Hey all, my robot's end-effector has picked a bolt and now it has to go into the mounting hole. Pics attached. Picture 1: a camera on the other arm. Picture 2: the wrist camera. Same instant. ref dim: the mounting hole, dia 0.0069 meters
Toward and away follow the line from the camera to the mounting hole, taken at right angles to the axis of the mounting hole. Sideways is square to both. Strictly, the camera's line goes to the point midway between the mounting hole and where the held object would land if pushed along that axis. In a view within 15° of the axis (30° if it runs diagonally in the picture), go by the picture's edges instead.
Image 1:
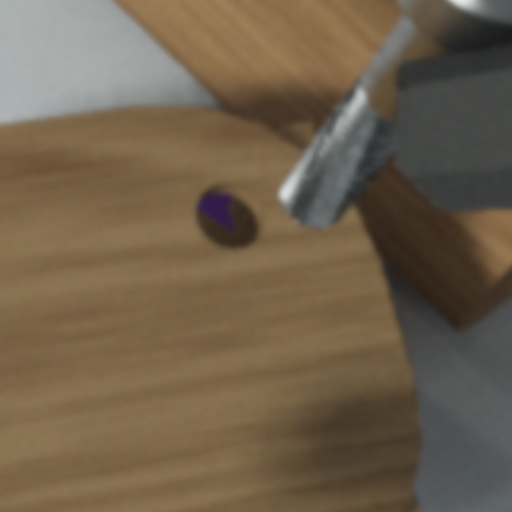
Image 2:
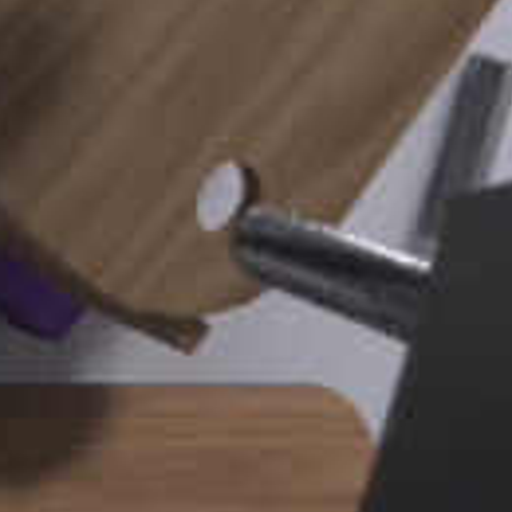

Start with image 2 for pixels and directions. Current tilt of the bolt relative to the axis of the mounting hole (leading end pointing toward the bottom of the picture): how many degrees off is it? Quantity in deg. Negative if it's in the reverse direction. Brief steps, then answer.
Leading end at x=257, y=239
10 mm back along its center line: x=339, y=272
If it were straight, that would be at x=337, y=268
The difference has a component of 3.6 px toward the bottom of the picture
At about 13.48 px/mm, that's 3.6 / 13.48 = 0.3 mm
Its back end leans asin(0.3 / 10) = 2° that way, so its leading end points toward the top of the picture
Final answer: -2
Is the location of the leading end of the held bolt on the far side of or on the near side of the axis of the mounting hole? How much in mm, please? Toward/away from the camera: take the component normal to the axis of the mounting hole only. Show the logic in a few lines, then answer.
Image 2: leading end at x=257, y=239, mounting hole at x=229, y=199
Image 1: leading end at x=312, y=200, mounting hole at x=231, y=215
Let g be the gap along the axis, d the offset away from image 2's camera, and s the offset downward in image 2
s ≈ 2.4 mm
In image 2 it looks 3.3 mm out along the axis: 0.63 g + 0.78 d - 0.01 s = 3.3
In image 1 it looks 5.1 mm across the axis (right is positive): -0.92 d + 0.39 s = 5.1
Solving: g = 10.9 mm, d = -4.5 mm
Final answer: near side, 4.5 mm
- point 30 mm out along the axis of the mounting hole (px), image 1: x=332, y=74
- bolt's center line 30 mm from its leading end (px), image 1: x=448, y=23
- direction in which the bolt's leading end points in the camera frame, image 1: [-0.07, 0.35, 0.93]
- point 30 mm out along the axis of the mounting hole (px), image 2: x=470, y=279
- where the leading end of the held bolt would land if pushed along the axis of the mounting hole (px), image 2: x=181, y=212
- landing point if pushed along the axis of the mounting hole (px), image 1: x=277, y=242
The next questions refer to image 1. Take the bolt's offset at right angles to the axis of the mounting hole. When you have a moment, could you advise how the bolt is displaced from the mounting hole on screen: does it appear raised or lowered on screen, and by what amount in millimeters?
Lowered, 2.6 mm
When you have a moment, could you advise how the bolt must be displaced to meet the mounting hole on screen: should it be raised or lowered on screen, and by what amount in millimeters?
Raised, 2.6 mm
